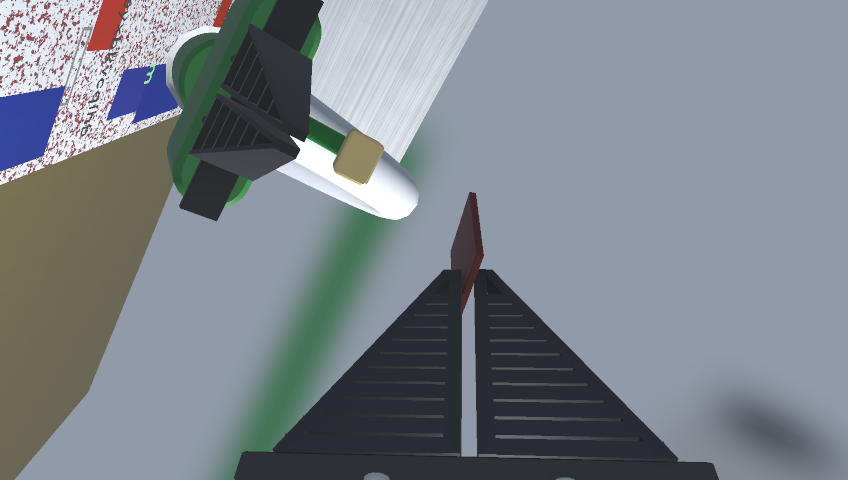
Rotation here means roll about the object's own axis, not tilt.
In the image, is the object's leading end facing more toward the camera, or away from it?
away
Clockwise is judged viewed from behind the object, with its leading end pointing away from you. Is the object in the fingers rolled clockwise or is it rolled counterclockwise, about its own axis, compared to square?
clockwise
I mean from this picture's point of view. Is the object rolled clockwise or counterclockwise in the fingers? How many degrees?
clockwise, 16°
